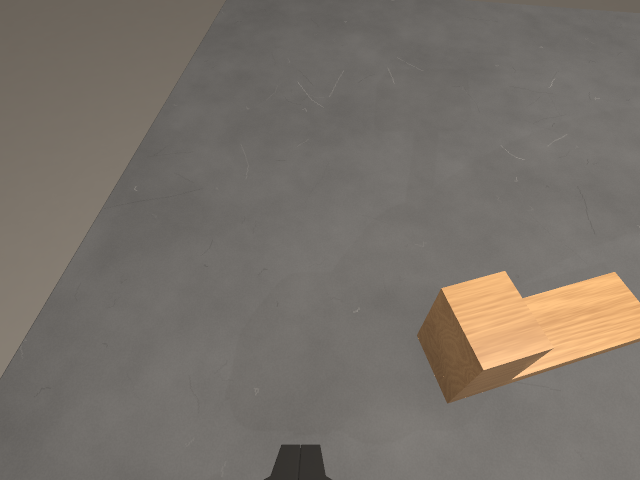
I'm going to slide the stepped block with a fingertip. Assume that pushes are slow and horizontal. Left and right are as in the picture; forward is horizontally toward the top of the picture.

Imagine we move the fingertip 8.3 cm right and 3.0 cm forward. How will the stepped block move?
It slides, and turns counterclockwise by about 15° (seen from above).
